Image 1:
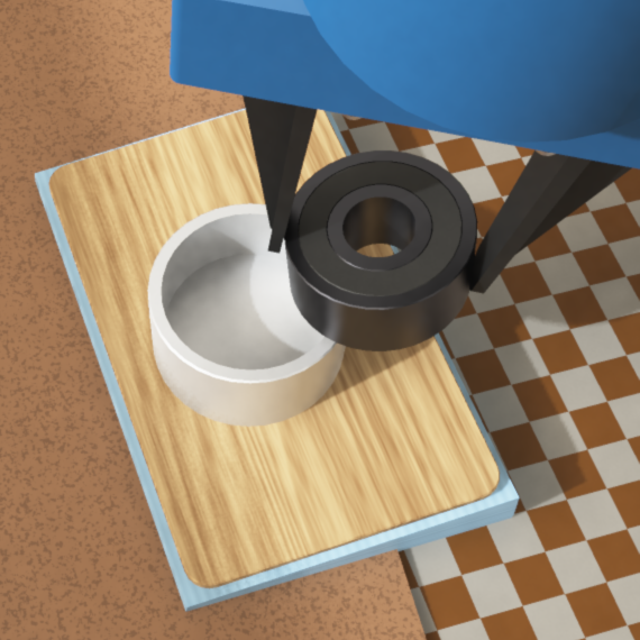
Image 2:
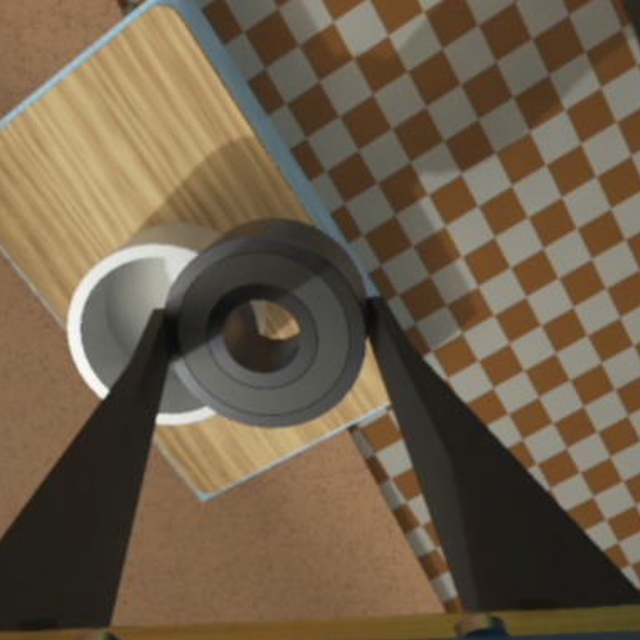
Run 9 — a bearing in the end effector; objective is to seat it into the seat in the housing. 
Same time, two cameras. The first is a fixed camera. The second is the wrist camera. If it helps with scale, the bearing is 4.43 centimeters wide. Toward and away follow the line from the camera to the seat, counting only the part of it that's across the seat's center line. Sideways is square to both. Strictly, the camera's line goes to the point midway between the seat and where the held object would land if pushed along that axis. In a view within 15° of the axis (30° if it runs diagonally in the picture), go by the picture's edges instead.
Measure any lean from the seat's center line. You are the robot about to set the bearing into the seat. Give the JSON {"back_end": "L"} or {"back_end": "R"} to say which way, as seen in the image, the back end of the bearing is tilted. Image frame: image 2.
{"back_end": "L"}

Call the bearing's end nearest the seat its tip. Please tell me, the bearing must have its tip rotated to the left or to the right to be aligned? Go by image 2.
To the left.

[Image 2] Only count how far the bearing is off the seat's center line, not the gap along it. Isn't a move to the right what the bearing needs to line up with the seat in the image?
No

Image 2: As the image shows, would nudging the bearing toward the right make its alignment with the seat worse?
Yes

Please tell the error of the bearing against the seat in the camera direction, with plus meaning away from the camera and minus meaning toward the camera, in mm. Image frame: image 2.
-21.2 mm

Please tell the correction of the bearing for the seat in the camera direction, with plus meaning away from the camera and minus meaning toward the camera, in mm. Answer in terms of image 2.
+21.2 mm
